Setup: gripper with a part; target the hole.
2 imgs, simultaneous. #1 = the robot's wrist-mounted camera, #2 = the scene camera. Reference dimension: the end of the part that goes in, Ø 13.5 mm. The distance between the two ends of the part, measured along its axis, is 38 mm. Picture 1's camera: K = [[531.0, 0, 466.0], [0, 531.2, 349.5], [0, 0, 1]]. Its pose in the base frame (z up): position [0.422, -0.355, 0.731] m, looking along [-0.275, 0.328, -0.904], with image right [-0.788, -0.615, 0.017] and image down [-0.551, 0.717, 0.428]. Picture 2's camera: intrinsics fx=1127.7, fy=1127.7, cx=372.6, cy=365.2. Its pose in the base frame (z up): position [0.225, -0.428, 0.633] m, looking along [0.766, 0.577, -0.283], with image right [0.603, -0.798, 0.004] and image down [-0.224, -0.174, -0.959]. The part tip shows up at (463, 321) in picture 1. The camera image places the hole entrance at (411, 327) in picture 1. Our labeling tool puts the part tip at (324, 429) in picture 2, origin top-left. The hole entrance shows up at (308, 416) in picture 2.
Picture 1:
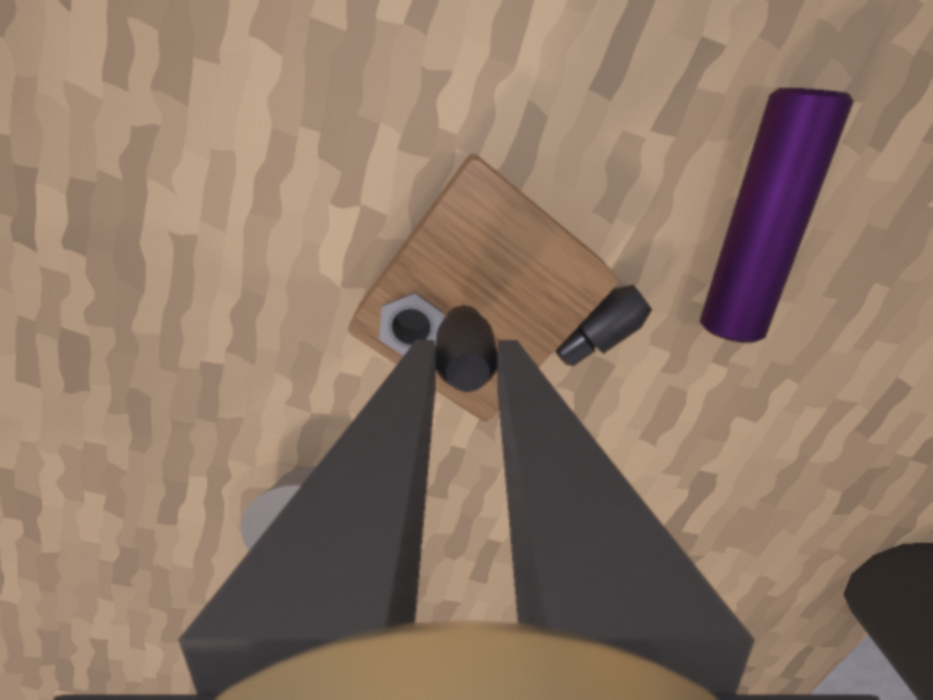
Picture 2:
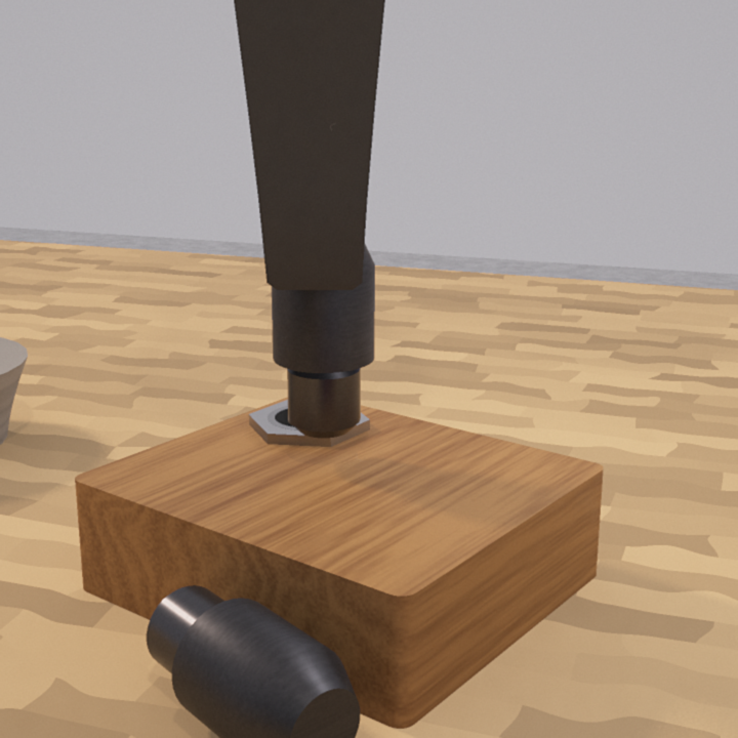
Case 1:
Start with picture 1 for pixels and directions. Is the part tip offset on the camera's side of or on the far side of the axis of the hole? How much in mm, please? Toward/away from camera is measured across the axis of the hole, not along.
6 mm to the camera's side

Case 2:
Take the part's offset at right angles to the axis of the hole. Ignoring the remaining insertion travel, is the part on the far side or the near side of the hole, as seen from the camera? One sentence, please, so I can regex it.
It is on the near side.

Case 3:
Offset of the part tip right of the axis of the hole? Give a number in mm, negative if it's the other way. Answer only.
18

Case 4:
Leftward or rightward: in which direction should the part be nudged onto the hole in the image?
Leftward
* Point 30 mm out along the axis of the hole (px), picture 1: (403, 365)
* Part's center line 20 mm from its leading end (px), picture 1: (465, 345)
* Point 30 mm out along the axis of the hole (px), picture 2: (307, 272)
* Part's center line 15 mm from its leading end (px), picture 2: (323, 352)
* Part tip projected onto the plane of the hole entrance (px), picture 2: (324, 448)
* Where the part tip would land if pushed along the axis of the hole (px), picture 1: (463, 317)
